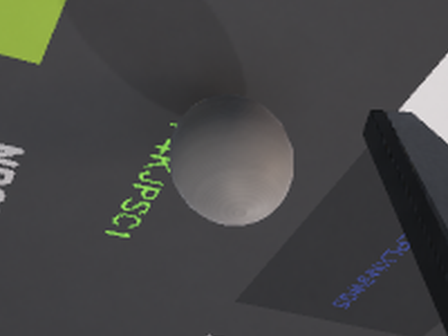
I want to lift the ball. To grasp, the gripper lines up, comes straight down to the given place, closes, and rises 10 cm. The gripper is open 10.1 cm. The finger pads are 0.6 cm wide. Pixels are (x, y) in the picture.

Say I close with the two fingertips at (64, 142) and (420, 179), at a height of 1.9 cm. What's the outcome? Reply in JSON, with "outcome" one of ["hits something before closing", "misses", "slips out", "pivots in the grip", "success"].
{"outcome": "success"}
